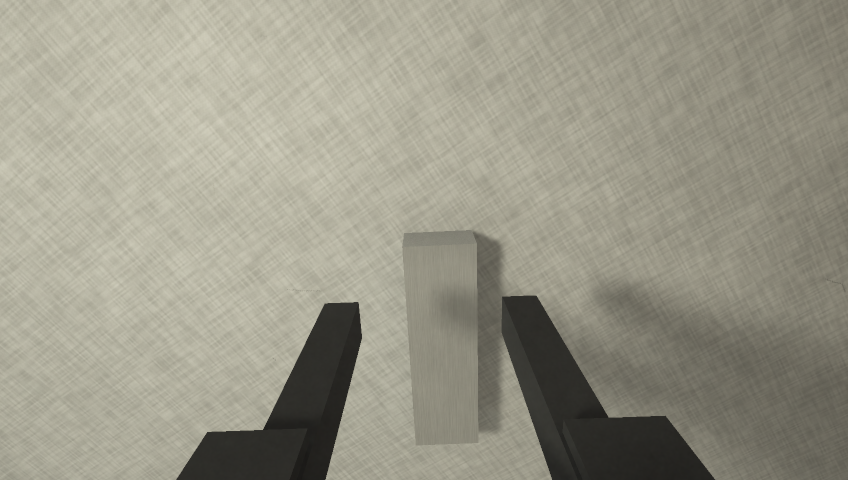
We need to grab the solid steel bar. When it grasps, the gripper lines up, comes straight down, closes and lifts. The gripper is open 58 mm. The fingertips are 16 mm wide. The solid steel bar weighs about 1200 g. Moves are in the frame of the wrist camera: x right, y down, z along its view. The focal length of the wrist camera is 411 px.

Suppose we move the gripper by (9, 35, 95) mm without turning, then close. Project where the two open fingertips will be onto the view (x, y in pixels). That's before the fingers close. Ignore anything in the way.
(397, 344) and (487, 341)

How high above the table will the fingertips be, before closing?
11 mm

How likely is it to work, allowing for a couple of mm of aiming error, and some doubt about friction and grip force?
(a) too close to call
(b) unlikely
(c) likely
c

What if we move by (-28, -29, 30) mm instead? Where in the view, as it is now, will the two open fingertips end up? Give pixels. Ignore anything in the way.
(313, 246) and (432, 241)
